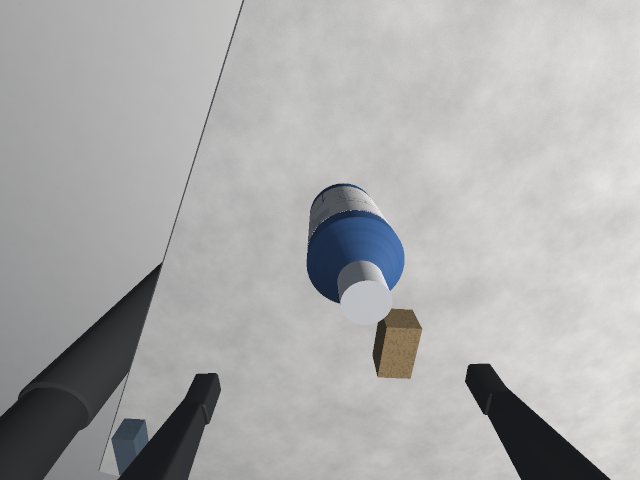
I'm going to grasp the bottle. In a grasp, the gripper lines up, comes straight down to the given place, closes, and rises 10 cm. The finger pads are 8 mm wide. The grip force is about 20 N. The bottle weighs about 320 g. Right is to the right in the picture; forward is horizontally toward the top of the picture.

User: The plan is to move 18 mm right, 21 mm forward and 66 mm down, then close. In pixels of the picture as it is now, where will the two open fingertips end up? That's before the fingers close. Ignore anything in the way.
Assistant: [276, 268] and [450, 262]

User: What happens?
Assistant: It's held firmly, and lifts cleanly.
